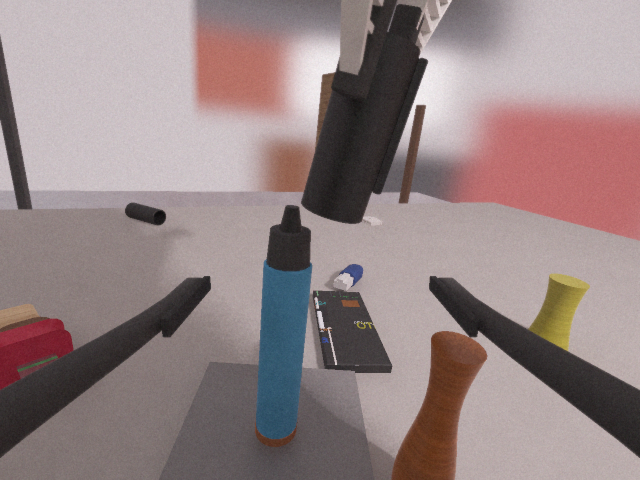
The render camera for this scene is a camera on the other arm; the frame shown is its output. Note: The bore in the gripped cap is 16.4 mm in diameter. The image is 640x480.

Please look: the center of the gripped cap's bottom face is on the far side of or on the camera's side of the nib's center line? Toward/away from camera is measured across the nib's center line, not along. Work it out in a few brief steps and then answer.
Leading end at [331, 211], nib at [292, 206]
Gap along the axis ≈ 2.0 mm
Pushed straight on, it lands at [330, 218]
Its miss has a component of 7.9 px towards the camera
Scale that way ≈ 0.76 px/mm
Offset = 7.9 / 0.76 = 10.4 mm
Answer: Camera's side

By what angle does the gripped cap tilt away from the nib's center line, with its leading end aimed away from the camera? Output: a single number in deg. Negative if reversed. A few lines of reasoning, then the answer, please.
If it were straight, the gripped cap would be seen about 77° from end-on
It's seen about 76° from end-on
Its rear end leans 77 - 76 = 1° towards the camera, so its leading end points away from the camera
Answer: 1

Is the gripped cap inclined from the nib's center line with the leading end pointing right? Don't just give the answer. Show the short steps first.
Leading end at [331, 211]
30 mm back along its center line: [363, 109]
If it were straight, that would be at [343, 105]
The difference has a component of 20.2 px right
At about 3.66 px/mm, that's 20.2 / 3.66 = 5.5 mm
Its rear end leans asin(5.5 / 30) = 11° that way, so its leading end points left
Answer: No

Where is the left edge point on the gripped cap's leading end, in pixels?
[300, 203]

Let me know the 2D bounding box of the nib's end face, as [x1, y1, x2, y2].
[285, 205, 299, 208]

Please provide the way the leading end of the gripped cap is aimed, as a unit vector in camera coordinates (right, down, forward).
[-0.28, 0.90, 0.33]

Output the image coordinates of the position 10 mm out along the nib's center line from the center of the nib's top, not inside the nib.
[294, 176]

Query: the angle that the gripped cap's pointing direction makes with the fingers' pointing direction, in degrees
0 deg
